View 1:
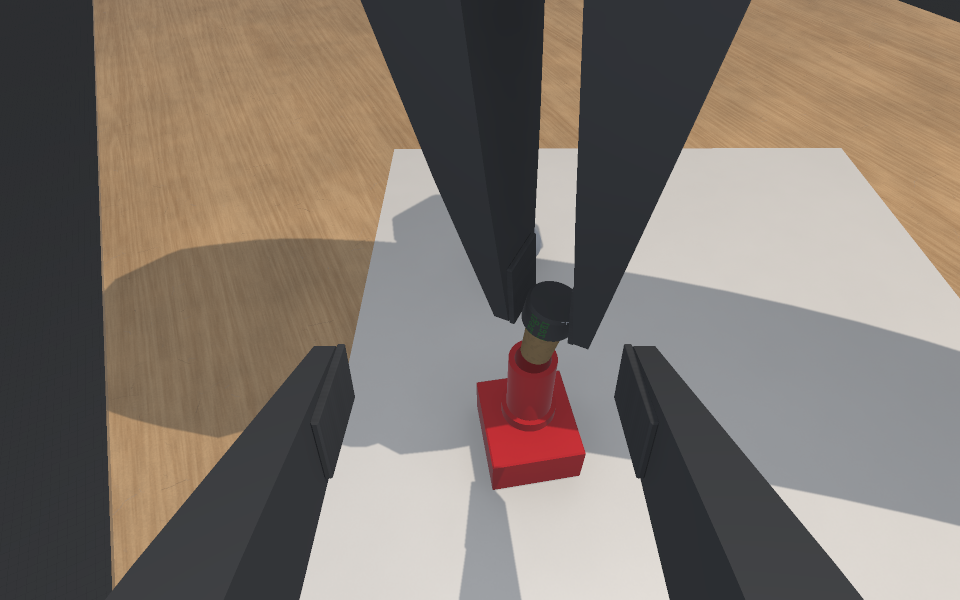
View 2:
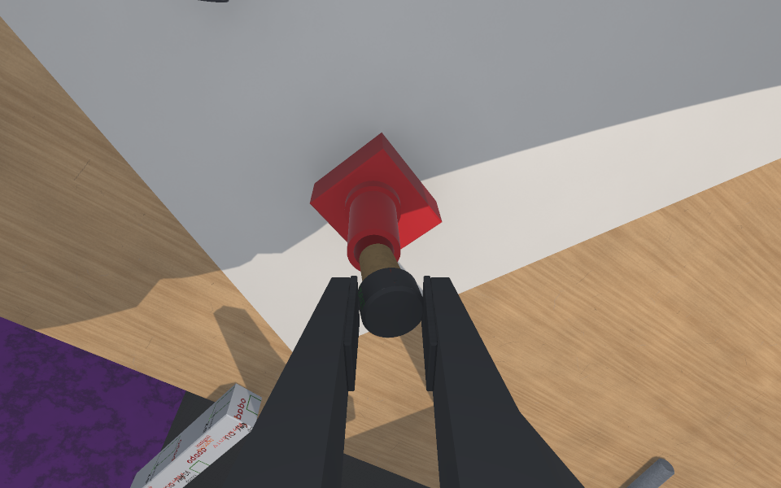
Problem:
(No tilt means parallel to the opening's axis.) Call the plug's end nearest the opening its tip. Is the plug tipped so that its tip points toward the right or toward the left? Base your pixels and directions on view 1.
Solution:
Its tip points toward the left.

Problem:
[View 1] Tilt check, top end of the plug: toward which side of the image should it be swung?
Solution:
Left

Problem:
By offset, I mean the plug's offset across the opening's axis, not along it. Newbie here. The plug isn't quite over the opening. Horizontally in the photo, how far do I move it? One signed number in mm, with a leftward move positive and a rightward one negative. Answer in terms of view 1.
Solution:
+1 mm

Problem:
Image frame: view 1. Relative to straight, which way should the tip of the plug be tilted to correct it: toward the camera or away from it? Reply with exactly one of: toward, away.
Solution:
toward
